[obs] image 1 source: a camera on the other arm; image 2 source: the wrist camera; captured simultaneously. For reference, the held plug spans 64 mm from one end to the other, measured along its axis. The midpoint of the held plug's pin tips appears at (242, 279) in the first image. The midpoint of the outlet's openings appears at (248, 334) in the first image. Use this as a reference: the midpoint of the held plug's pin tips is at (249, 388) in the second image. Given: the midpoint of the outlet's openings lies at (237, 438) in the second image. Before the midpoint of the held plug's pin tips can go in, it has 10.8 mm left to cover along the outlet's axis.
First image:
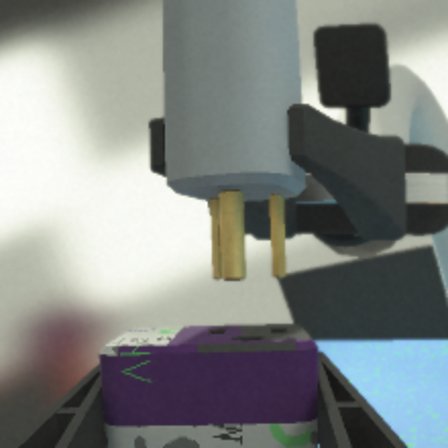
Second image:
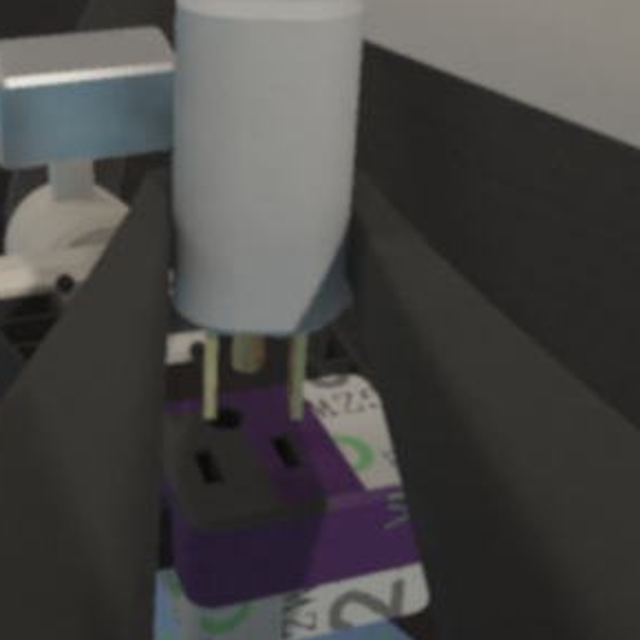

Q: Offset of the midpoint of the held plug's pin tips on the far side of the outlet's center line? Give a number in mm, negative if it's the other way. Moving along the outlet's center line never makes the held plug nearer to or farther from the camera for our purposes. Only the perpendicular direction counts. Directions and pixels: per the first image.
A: 2.7
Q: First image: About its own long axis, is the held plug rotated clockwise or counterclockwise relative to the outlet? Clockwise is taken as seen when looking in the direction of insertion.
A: clockwise
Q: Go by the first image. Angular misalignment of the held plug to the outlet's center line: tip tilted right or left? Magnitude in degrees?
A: right, 1°
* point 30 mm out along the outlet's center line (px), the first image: (244, 182)
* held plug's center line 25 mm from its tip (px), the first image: (238, 156)
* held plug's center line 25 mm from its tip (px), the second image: (256, 239)
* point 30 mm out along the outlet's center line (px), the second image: (242, 268)
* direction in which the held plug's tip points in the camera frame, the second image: [-0.02, 0.95, 0.30]
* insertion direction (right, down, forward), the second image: [-0.01, 0.95, 0.30]
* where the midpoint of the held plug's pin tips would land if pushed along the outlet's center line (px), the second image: (247, 448)
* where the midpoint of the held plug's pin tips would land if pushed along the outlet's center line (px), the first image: (244, 332)
